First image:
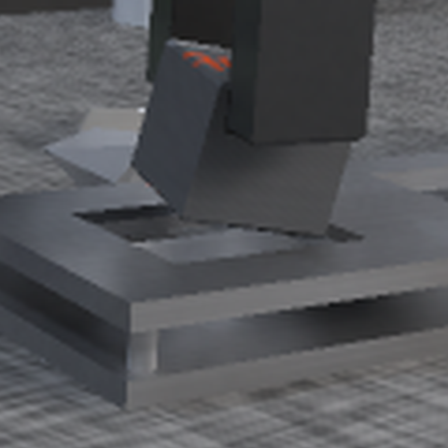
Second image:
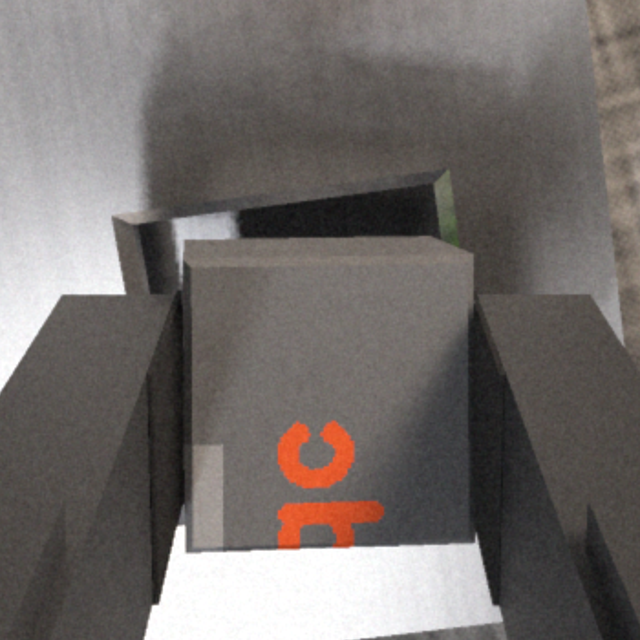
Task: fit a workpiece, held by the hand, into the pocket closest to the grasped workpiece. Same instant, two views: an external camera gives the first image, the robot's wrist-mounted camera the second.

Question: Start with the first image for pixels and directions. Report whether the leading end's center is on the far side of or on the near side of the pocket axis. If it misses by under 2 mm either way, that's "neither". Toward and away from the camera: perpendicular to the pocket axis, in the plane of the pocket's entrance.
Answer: neither
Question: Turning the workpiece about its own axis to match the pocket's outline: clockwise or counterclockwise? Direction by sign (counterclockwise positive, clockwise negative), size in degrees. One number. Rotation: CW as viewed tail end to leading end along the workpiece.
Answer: 8
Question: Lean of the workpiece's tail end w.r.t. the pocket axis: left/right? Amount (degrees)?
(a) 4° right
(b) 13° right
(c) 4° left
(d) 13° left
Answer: b
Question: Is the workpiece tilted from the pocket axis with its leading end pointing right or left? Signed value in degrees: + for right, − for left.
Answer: -13
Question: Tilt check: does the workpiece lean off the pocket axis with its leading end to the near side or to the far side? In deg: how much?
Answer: far side, 3°
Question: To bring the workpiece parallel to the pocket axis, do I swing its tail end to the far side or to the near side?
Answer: far side
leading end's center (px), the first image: [225, 203]
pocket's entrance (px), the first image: [218, 226]
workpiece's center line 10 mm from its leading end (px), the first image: [239, 153]
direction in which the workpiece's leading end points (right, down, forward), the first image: [-0.28, 0.96, 0.03]
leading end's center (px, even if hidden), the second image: [308, 360]
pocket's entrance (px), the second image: [304, 353]
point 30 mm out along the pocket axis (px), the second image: [290, 455]
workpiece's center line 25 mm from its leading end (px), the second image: [330, 401]
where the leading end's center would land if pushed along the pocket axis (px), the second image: [310, 347]
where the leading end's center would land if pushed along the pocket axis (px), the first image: [223, 226]
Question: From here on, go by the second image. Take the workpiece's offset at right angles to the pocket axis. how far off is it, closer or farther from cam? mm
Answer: closer, 0.8 mm
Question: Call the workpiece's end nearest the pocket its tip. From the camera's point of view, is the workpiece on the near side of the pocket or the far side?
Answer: The near side.
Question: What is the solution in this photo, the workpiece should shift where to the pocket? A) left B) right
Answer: A
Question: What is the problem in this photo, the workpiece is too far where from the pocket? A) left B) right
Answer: B
